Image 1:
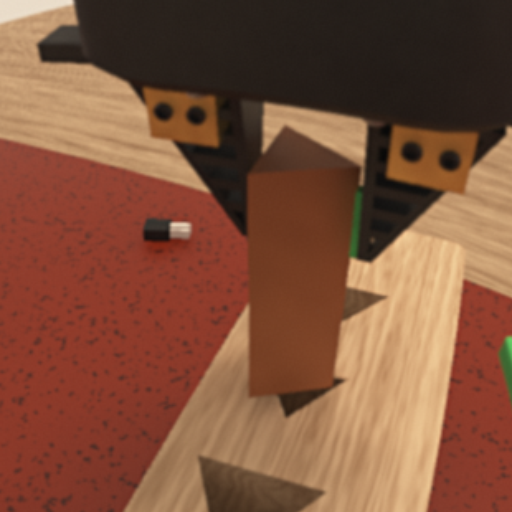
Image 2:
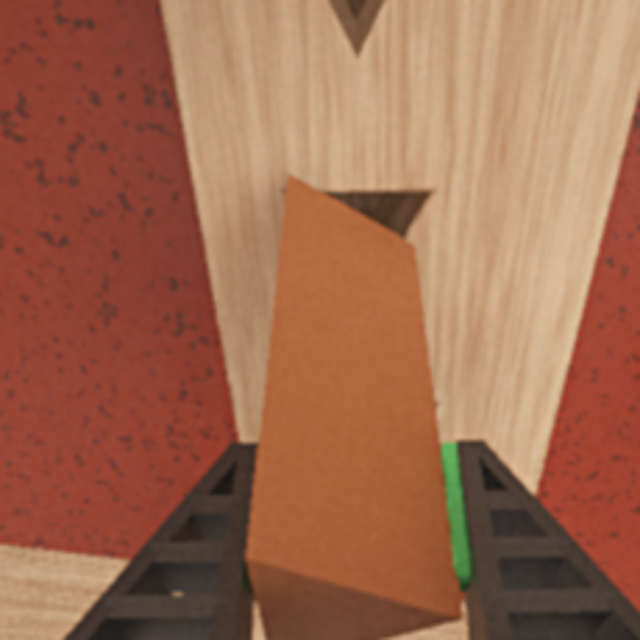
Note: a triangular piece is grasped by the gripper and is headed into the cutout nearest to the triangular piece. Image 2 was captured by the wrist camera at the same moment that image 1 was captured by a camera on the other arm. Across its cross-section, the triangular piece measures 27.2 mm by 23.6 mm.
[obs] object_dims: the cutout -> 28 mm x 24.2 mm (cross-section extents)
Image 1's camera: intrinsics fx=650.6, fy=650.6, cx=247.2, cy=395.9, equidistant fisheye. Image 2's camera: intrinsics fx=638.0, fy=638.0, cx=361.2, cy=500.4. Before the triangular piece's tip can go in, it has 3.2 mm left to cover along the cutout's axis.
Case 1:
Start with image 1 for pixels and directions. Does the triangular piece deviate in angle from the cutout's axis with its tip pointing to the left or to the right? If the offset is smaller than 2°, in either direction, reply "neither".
neither
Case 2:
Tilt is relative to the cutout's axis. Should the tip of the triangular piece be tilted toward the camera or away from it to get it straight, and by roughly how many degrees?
Toward the camera, 7.4°
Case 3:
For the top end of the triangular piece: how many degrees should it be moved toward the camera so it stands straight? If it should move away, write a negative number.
-7.4°
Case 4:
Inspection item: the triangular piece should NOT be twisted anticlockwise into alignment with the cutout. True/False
False
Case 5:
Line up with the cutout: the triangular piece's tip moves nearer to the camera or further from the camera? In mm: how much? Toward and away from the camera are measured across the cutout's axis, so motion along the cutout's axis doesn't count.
0.5 mm nearer
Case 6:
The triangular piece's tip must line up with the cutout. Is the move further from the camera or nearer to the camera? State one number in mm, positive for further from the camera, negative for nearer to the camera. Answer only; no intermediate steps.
-0.5
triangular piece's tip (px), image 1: (285, 374)
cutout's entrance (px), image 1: (299, 384)
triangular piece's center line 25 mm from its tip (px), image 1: (289, 318)
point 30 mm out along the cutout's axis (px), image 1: (308, 309)
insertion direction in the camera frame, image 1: [-0.04, 0.72, 0.69]
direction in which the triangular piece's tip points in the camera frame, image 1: [0.00, 0.63, 0.78]
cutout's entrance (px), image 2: (359, 235)
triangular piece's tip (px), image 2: (334, 244)
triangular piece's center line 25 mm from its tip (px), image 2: (332, 324)
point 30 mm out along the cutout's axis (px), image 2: (361, 310)
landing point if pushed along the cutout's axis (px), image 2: (334, 238)
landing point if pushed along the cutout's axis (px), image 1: (284, 381)
